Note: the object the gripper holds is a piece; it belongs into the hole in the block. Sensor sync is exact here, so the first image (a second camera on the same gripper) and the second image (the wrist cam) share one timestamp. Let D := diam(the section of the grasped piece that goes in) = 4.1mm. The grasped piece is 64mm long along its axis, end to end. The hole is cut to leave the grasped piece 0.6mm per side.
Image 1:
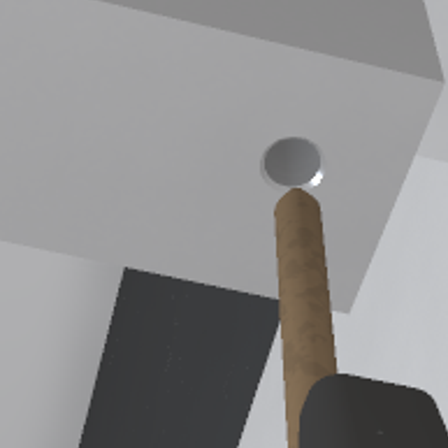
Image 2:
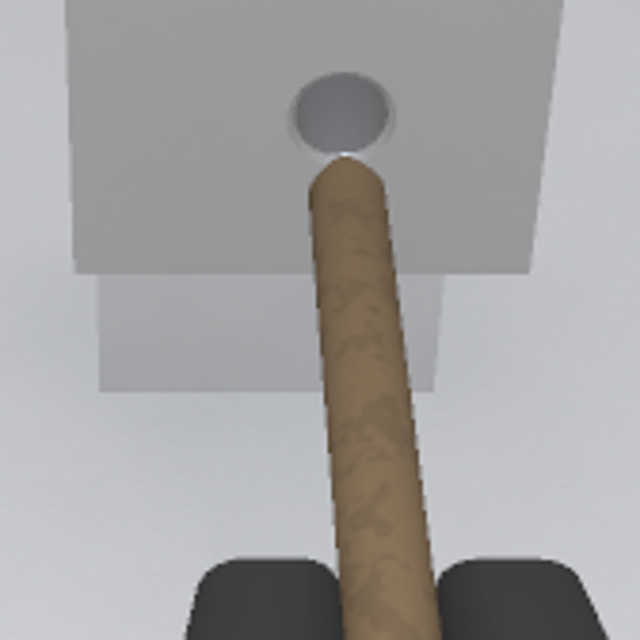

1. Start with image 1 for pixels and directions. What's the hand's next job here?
It's lined up and straight, so guide it straight in.
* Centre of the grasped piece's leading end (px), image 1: (296, 196)
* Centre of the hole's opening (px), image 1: (292, 165)
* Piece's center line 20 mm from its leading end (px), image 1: (307, 336)
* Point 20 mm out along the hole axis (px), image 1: (303, 296)
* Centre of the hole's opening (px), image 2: (341, 119)
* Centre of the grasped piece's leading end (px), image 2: (344, 169)
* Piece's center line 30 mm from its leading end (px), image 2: (382, 539)
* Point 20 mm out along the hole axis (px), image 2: (364, 334)
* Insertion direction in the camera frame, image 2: [0.02, -0.64, 0.77]
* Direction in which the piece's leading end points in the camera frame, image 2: [0.02, -0.64, 0.77]
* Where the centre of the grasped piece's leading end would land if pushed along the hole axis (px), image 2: (339, 122)
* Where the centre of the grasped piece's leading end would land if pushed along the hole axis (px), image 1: (293, 167)
